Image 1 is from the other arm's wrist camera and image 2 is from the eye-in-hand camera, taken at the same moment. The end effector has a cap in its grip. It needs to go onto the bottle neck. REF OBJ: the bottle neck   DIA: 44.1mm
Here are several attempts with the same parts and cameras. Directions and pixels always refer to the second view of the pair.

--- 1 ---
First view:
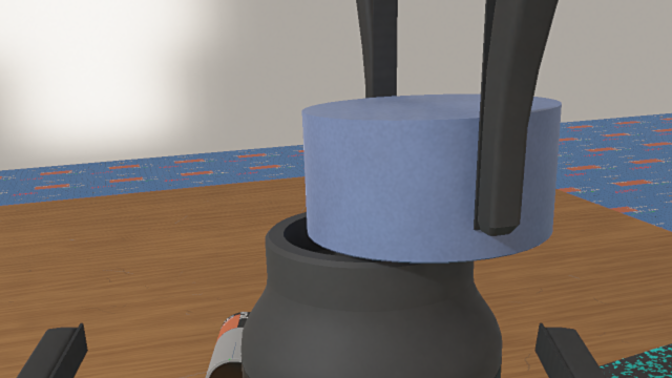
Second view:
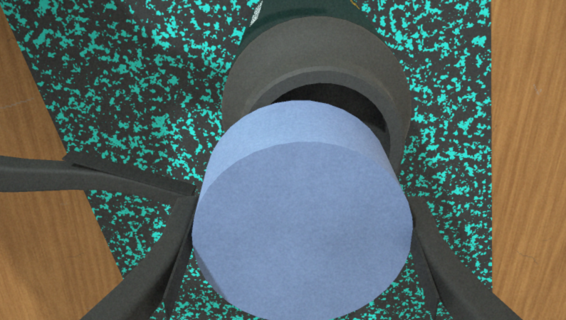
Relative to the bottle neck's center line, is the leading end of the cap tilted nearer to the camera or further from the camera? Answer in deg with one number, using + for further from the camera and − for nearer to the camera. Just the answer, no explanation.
0
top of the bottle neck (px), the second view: (321, 150)
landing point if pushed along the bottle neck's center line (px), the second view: (298, 185)

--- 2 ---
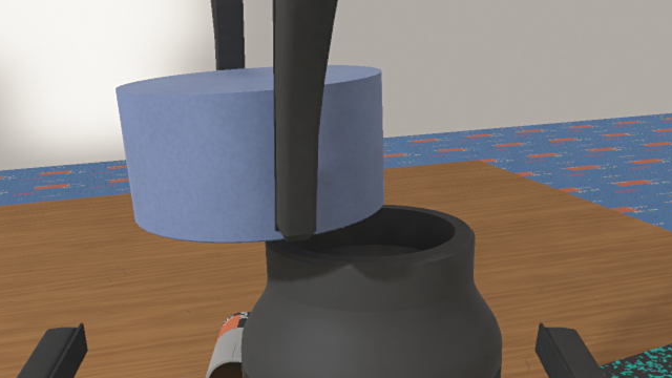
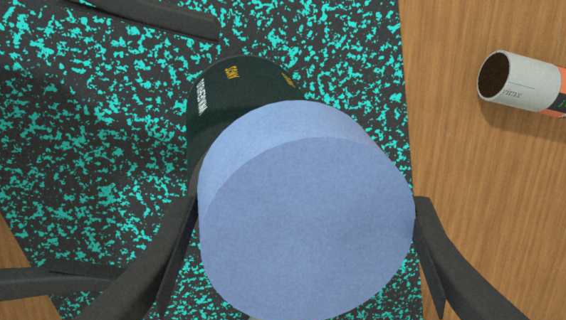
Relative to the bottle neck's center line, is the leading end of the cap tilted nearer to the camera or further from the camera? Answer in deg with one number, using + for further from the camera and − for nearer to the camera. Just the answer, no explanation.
1
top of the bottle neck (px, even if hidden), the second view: (286, 241)
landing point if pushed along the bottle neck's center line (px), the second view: (286, 175)

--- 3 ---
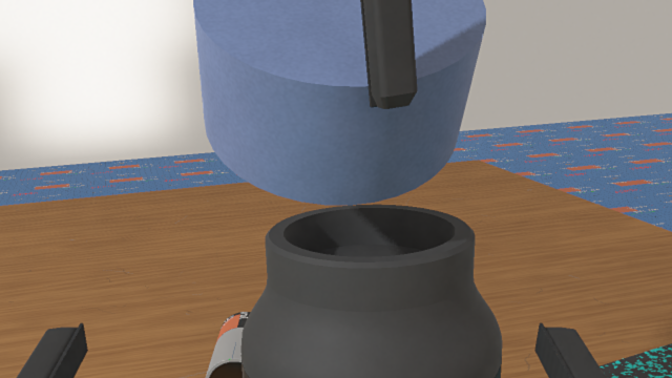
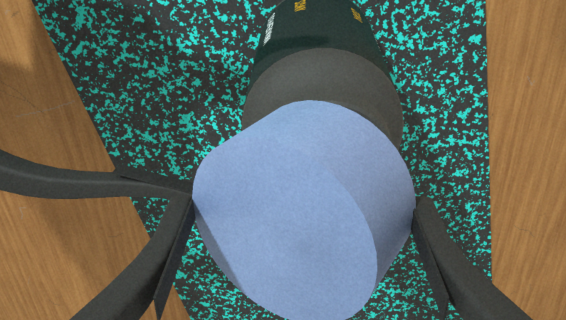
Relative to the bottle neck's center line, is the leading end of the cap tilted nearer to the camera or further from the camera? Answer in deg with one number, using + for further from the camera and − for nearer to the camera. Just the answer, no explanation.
6
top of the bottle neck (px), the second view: (325, 165)
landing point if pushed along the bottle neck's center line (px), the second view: (322, 144)

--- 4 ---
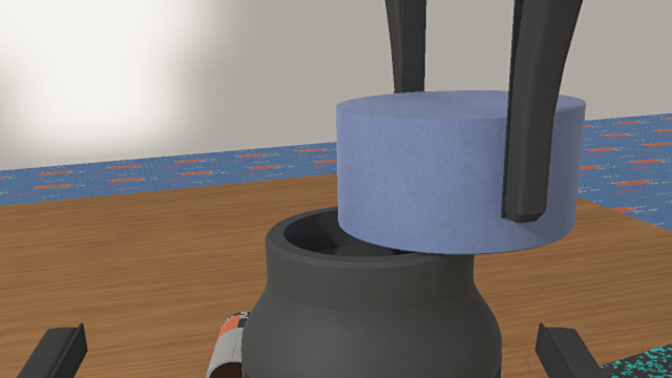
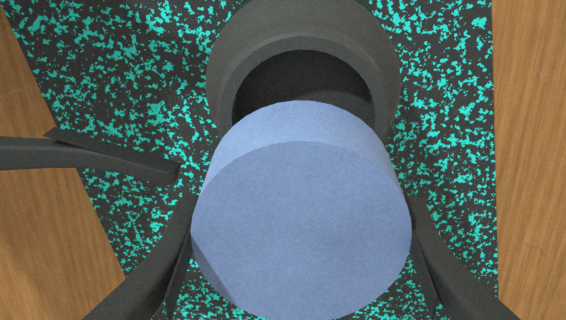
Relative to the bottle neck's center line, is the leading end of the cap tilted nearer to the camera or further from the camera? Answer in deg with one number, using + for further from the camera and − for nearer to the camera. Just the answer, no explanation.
0
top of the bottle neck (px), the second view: (303, 121)
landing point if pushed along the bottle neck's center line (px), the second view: (300, 186)
